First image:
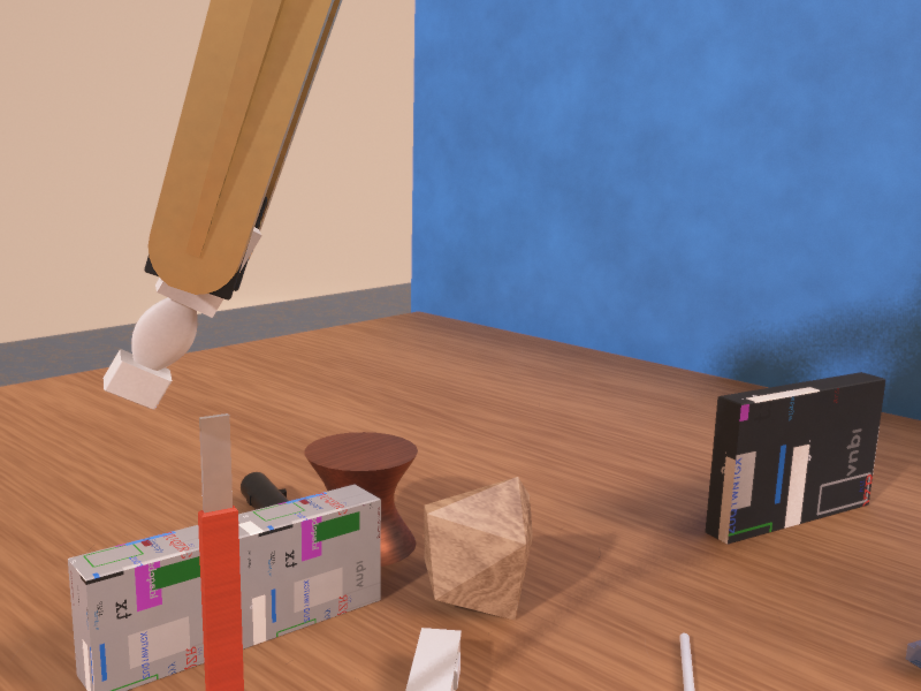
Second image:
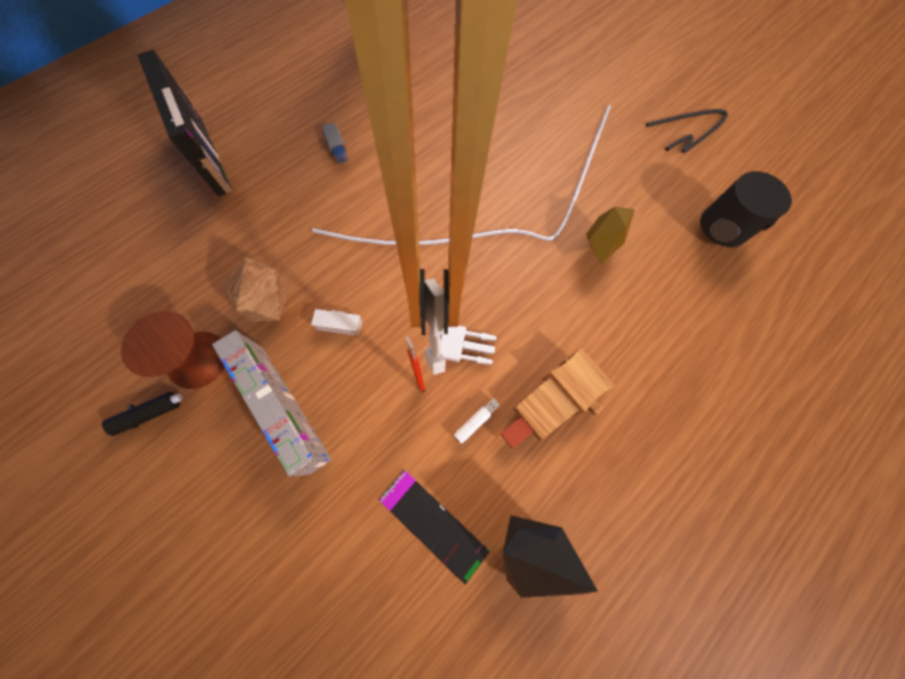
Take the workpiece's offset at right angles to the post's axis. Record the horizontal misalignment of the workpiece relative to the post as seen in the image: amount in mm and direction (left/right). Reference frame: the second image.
11.3 mm right

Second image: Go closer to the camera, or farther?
Farther.

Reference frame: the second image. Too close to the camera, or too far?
Too close.

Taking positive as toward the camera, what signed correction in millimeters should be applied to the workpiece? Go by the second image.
-18.2 mm

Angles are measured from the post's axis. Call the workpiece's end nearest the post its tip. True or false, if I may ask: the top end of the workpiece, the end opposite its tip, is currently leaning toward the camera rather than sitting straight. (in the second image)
False

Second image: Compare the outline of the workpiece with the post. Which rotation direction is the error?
Clockwise

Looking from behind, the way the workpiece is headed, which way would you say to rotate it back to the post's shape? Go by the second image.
Counterclockwise.

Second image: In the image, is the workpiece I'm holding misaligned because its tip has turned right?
No

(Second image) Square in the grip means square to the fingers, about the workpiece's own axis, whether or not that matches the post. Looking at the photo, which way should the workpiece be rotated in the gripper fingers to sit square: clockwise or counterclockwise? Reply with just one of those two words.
clockwise
